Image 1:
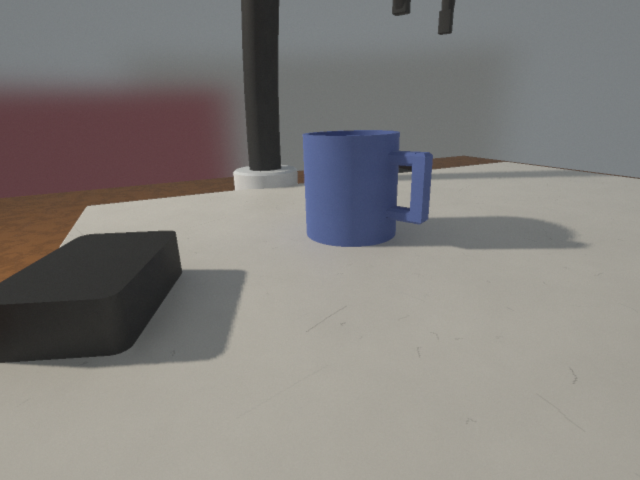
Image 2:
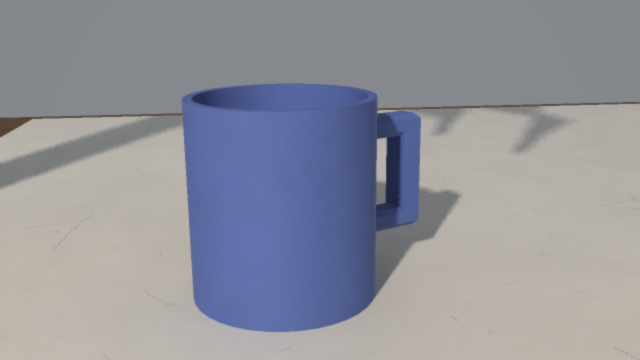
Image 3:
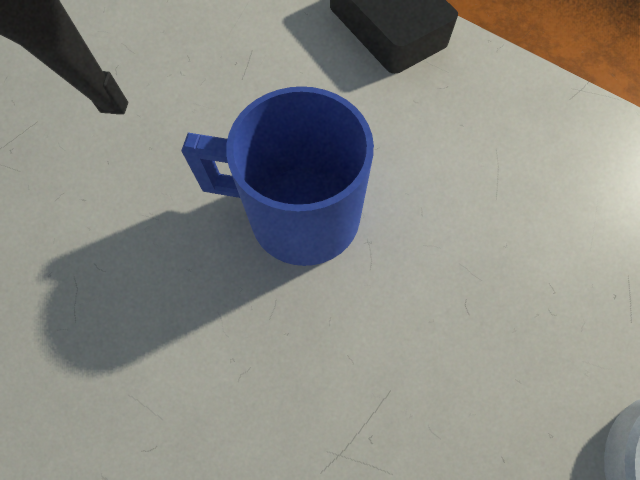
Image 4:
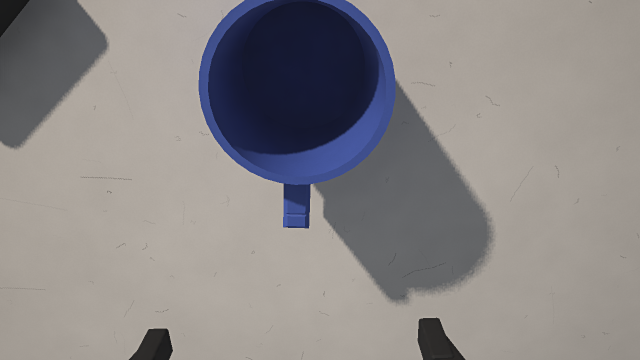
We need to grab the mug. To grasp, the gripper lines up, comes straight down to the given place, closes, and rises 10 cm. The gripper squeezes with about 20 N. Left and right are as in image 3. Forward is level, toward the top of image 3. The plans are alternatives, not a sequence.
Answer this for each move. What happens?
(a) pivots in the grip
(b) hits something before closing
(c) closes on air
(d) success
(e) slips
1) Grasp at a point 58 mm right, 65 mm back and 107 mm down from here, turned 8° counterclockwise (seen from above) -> d
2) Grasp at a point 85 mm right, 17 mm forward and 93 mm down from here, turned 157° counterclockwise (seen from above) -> d
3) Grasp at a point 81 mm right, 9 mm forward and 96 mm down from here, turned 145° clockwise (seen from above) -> e
